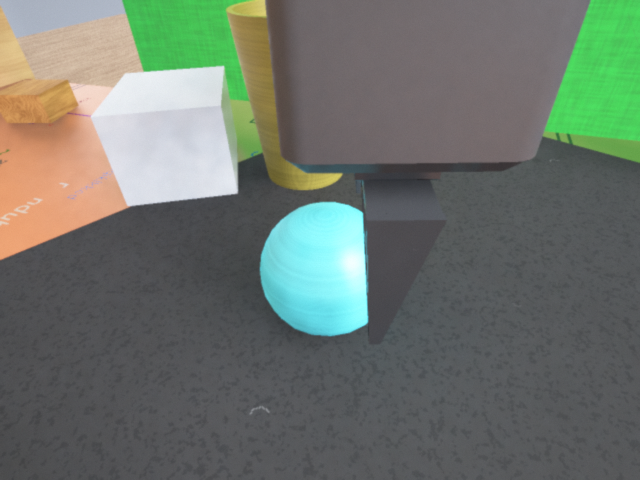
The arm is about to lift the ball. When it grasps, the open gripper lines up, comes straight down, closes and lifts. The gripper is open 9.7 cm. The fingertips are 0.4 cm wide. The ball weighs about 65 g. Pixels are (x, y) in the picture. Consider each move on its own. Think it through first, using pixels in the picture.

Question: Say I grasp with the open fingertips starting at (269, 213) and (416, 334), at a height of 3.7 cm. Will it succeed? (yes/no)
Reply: Way in: clear.
The fingers overlap it by 2.2 cm from their tips.
Width at the pads: 5.7 cm
Once gripped, the pads press on it about 15° from head-on.
Weight: about 65 g
Center of mass: (326, 268), 0.2 cm horizontally from the middle of where it's gripped
The pads can hold that.
Answer: yes

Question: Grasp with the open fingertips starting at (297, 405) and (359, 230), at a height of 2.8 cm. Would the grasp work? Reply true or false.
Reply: Way in: clear.
The fingers overlap it by 3.0 cm from their tips.
Width at the pads: 5.6 cm
Once gripped, the pads press on it about 20° from head-on.
Weight: about 65 g
Center of mass: (326, 268), 0.8 cm horizontally from the middle of where it's gripped
The pads can hold that.
Answer: true

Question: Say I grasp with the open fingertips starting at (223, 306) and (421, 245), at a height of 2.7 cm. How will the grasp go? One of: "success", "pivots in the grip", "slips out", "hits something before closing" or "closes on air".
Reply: Way in: clear.
The fingers overlap it by 3.2 cm from their tips.
Width at the pads: 5.9 cm
Once gripped, the pads press on it head-on.
Weight: about 65 g
Center of mass: (326, 268), 0.2 cm horizontally from the middle of where it's gripped
The pads can hold that.
Answer: success
